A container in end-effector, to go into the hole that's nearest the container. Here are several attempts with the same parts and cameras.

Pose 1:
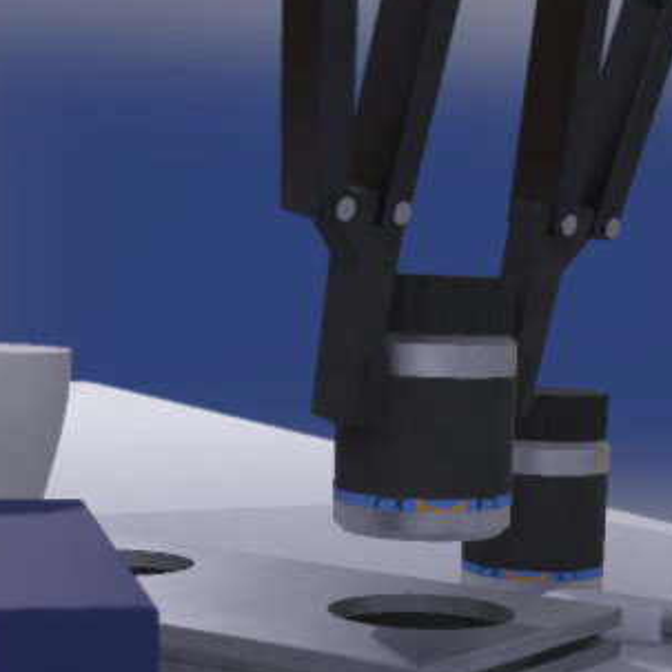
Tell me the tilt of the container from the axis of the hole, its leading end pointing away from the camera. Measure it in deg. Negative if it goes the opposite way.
0
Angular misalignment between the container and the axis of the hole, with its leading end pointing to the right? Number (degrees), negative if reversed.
0
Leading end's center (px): (420, 529)
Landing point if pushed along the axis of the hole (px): (417, 609)
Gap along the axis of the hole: 17.7 mm

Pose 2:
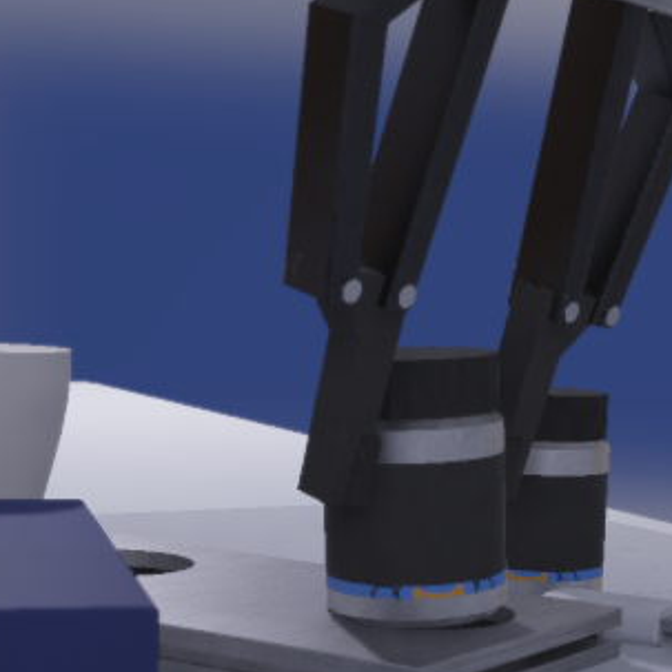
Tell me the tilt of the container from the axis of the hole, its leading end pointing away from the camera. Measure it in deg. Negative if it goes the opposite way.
+2
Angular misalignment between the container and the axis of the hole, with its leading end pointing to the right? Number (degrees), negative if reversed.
+4
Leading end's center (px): (417, 609)
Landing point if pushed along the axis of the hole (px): (416, 615)
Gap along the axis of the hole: 1.4 mm

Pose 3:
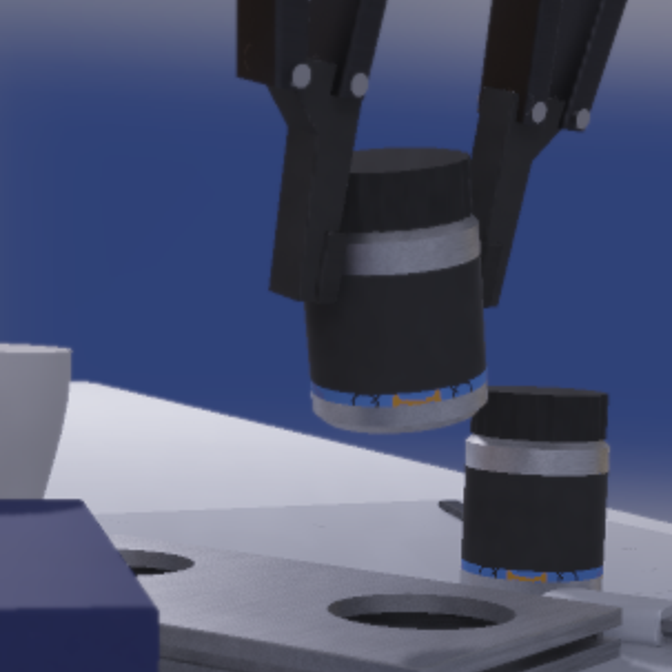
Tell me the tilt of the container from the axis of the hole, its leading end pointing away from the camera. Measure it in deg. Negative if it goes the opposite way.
+12
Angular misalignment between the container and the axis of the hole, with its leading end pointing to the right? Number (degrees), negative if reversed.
+6
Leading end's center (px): (401, 410)
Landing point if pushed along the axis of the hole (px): (393, 601)
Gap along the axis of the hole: 42.5 mm

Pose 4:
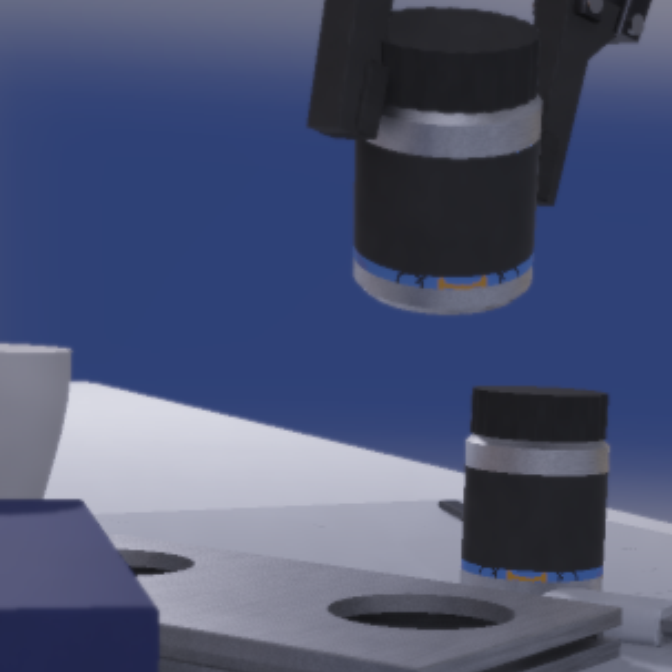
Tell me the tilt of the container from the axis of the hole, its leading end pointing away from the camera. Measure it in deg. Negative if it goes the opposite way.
+22
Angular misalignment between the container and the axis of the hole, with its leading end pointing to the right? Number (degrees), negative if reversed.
0
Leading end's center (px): (442, 283)
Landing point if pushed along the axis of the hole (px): (429, 605)
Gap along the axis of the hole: 70.7 mm

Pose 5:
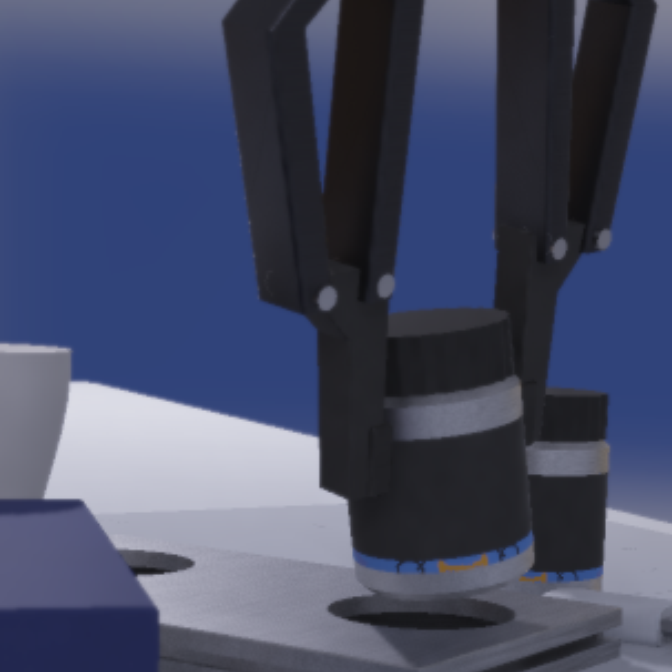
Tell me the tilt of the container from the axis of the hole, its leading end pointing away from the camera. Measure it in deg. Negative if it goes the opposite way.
+7
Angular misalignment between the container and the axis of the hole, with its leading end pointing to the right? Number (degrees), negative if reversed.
+7
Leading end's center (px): (445, 575)
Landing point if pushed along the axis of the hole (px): (444, 616)
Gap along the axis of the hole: 8.8 mm
